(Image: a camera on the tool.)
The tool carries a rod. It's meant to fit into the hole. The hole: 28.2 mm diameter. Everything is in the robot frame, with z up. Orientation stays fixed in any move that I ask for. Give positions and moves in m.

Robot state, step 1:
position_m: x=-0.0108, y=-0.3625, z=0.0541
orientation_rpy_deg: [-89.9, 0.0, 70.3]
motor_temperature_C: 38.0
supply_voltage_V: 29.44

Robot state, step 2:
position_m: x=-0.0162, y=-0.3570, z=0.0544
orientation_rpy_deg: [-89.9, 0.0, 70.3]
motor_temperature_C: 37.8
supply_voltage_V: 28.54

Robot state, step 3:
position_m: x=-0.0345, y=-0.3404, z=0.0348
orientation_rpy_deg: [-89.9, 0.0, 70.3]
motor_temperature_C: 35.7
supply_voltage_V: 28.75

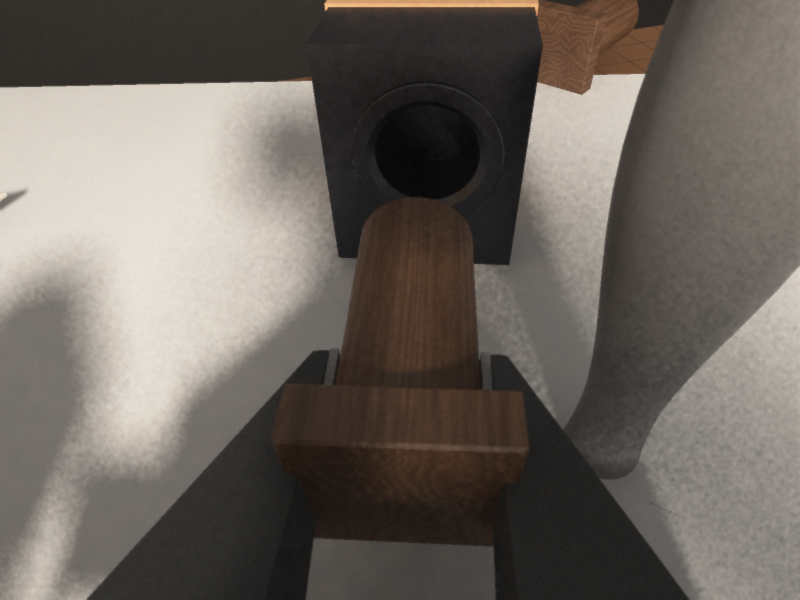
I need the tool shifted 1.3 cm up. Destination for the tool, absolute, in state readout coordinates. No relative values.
x=-0.0345, y=-0.3404, z=0.0478
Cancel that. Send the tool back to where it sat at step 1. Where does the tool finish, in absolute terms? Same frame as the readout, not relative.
x=-0.0108, y=-0.3625, z=0.0541
